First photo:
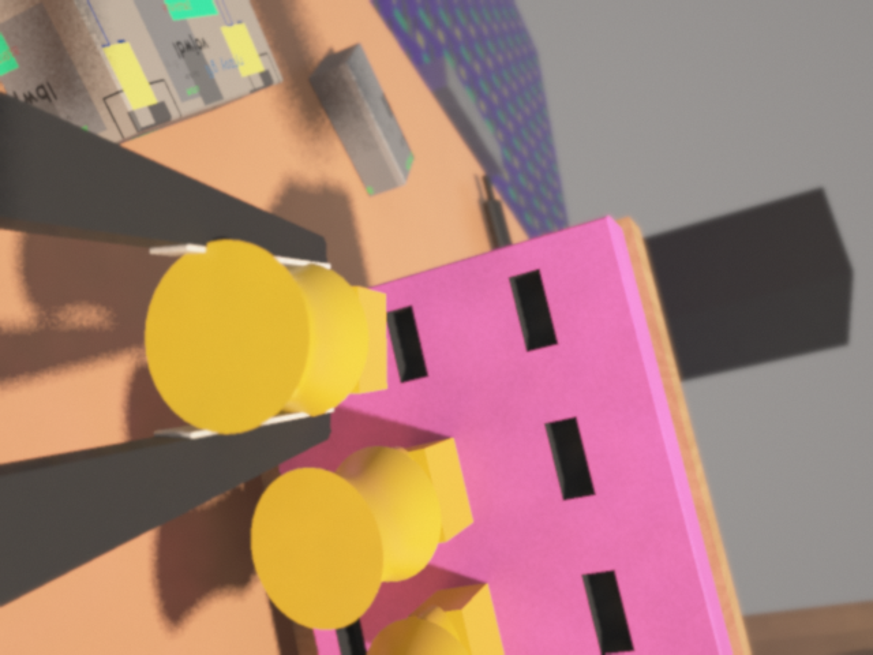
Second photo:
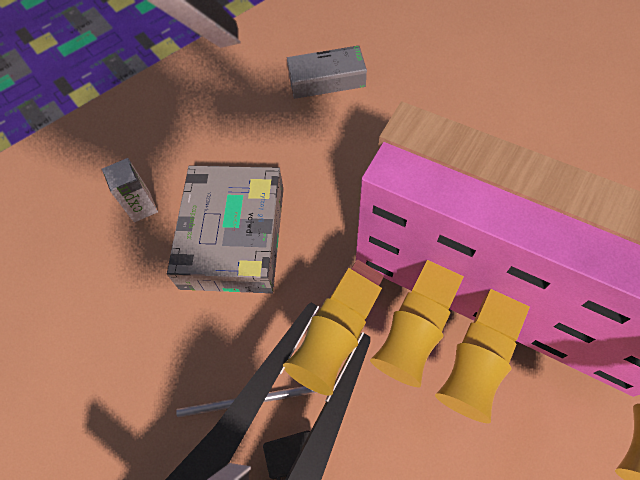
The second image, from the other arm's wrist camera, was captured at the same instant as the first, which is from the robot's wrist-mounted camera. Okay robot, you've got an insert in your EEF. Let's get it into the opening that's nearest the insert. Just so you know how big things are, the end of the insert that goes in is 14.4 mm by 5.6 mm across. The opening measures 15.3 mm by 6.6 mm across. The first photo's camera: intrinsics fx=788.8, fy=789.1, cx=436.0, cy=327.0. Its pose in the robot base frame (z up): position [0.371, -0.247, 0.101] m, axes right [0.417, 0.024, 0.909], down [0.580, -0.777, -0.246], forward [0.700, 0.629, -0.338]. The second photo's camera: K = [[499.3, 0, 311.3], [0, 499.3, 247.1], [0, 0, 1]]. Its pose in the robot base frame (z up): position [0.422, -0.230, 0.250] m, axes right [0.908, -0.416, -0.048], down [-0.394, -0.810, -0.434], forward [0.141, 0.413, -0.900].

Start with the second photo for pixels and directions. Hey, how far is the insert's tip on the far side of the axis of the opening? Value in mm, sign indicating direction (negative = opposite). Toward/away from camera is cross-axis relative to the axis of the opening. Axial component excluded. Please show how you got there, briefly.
The second photo: tip at (368, 269), opening at (383, 245)
The first photo: tip at (369, 342), opening at (406, 344)
Let g be the gap along the axis, d the offset away from the second photo's camera, and s the offset to the right in the second photo
s ≈ -0.7 mm
In the second photo it looks 13.1 mm out along the axis: 0.9 g + 0.43 d = 13.1
In the first photo it looks 7.0 mm out along the axis: 0.39 g + 0.92 d - 0.07 s = 7.0
Solving: g = 13.7 mm, d = 1.7 mm
Answer: +1.7
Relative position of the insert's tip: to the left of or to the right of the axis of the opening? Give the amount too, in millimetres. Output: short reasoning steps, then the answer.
Tip at (368, 269), opening at (383, 245)
Gap along the axis ≈ 13.6 mm
Pushed straight in, it lands at (381, 246)
Its miss has a component of 1.6 px left
Scale that way ≈ 2.15 px/mm
Offset = 1.6 / 2.15 = 0.7 mm
Answer: 0.7 mm left
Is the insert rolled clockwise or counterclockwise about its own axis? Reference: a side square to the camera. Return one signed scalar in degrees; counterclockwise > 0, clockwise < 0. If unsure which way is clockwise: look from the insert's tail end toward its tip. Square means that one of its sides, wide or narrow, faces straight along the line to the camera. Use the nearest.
-4
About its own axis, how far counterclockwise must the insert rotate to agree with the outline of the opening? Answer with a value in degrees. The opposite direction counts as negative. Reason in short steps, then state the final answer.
Across its tip, its midline runs from (356, 261) to (381, 277)
Matched to the opening, that would run from (355, 263) to (382, 275)
So it's rolled about 13° clockwise
Answer: +13
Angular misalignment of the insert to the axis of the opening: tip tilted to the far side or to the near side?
Far side
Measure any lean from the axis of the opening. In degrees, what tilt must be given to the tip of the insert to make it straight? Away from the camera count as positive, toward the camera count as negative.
-8°
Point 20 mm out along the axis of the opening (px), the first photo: (364, 345)
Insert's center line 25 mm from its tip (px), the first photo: (324, 340)
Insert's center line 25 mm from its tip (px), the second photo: (344, 312)
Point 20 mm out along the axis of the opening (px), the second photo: (364, 280)
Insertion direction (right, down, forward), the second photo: [0.49, -0.80, 0.36]
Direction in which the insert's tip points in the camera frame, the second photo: [0.48, -0.73, 0.49]
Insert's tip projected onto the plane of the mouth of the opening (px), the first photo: (397, 341)
